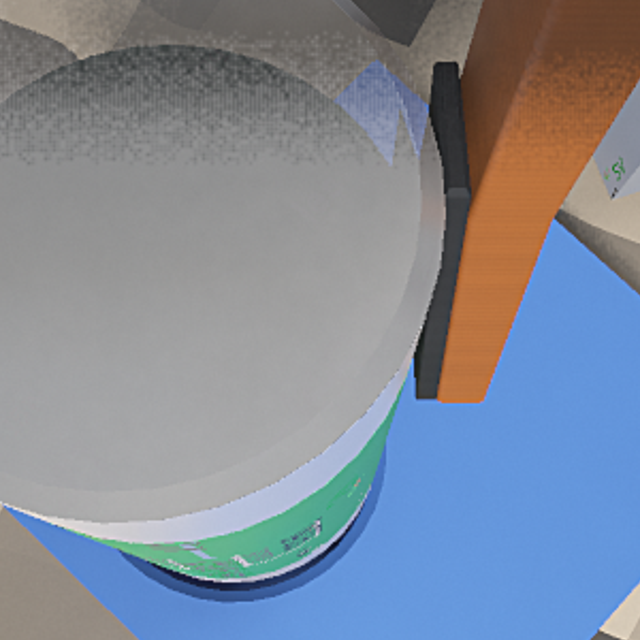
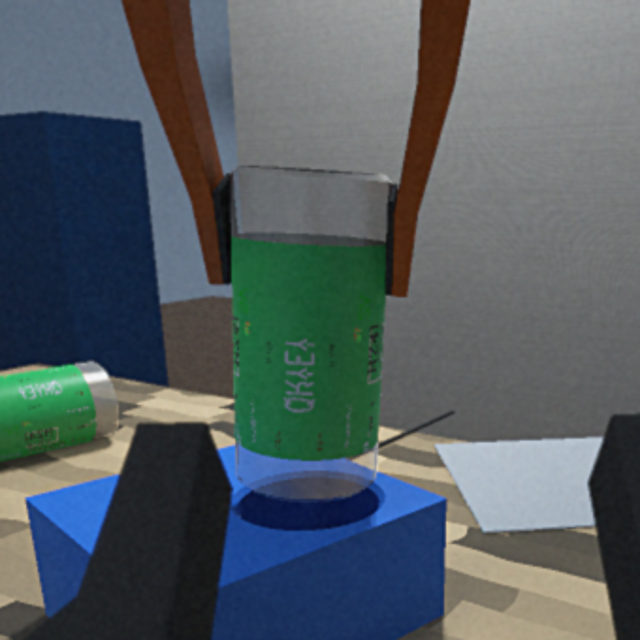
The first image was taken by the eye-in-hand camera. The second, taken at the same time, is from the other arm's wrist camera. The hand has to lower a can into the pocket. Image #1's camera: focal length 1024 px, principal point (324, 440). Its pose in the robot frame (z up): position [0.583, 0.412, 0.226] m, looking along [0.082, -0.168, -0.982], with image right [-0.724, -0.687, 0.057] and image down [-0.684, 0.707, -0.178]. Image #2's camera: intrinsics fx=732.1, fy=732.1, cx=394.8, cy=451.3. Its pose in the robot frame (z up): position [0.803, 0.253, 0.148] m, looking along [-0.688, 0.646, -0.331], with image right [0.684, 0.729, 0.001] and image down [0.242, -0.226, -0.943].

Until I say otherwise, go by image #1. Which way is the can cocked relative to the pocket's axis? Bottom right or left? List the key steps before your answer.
Bottom at (235, 438)
50 mm back along its center line: (200, 363)
If it were straight, that would be at (224, 365)
The difference has a component of 23.5 px left
At about 8.27 px/mm, that's 23.5 / 8.27 = 2.8 mm
Its top leans asin(2.8 / 50) = 3° that way, so its bottom points right
Final answer: right
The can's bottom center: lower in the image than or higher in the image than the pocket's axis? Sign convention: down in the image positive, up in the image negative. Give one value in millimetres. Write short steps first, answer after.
Bottom at (235, 438), pocket at (235, 448)
Gap along the axis ≈ 8.1 mm
Pushed straight in, it lands at (237, 447)
Its miss has a component of 1.3 px up in the image
Scale that way ≈ 5.56 px/mm
Offset = 1.3 / 5.56 = 0.2 mm
Final answer: -0.2
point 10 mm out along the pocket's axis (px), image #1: (233, 438)
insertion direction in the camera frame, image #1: [-0.06, 0.18, 0.98]
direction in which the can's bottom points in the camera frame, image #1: [0.00, 0.18, 0.98]
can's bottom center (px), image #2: (306, 476)
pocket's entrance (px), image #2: (308, 497)
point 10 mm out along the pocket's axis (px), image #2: (307, 471)
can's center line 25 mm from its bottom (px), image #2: (307, 407)
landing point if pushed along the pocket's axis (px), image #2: (307, 498)
